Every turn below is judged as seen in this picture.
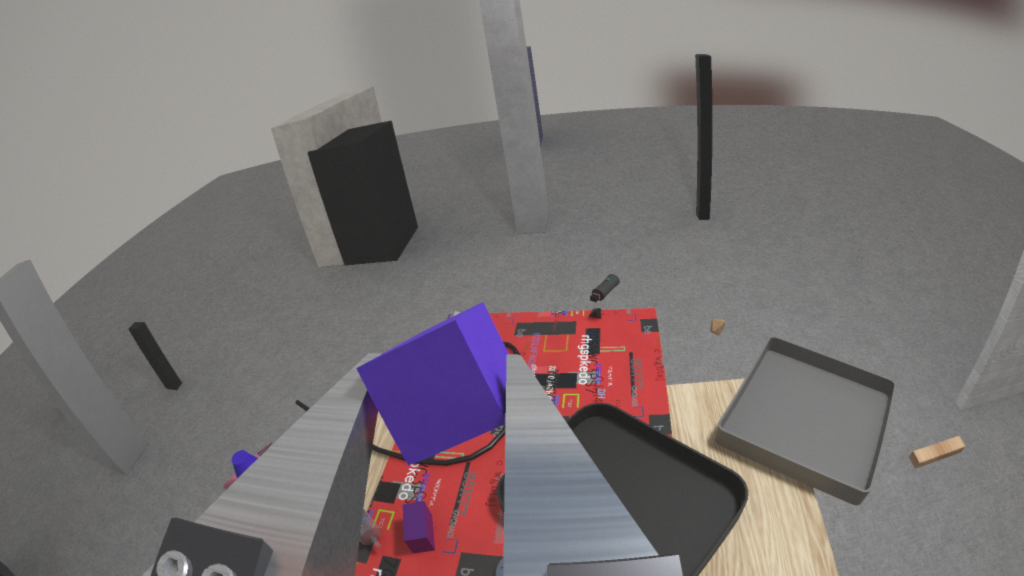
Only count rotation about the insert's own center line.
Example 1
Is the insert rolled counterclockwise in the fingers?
Yes
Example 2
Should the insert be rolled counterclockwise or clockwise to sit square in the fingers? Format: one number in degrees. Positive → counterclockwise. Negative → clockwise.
-26
